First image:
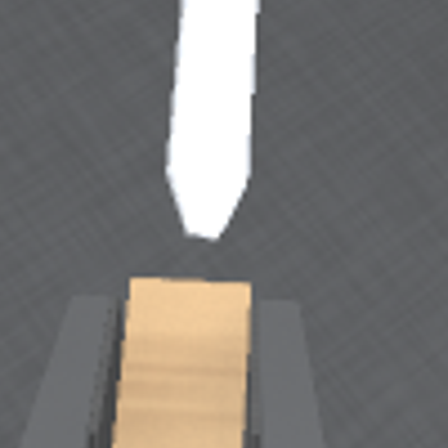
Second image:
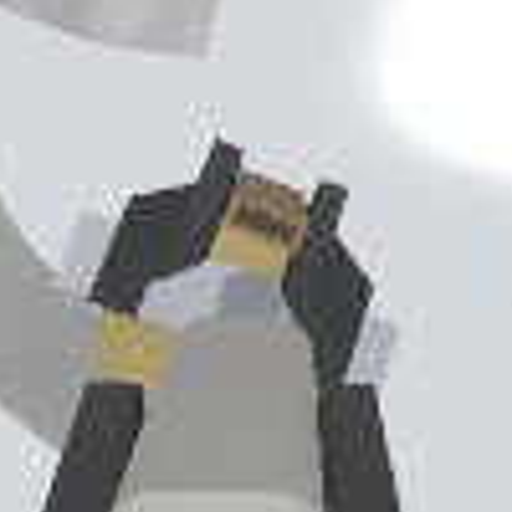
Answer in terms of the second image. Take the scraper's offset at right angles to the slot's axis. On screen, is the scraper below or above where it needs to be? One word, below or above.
below
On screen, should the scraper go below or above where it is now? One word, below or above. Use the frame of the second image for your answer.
above
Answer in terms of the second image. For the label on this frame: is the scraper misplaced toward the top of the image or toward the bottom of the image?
Bottom
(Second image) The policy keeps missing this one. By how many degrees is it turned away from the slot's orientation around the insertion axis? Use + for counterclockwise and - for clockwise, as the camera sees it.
21°
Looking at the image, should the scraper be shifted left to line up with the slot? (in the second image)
No
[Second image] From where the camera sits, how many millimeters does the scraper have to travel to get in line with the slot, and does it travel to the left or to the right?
2.0 mm, to the right
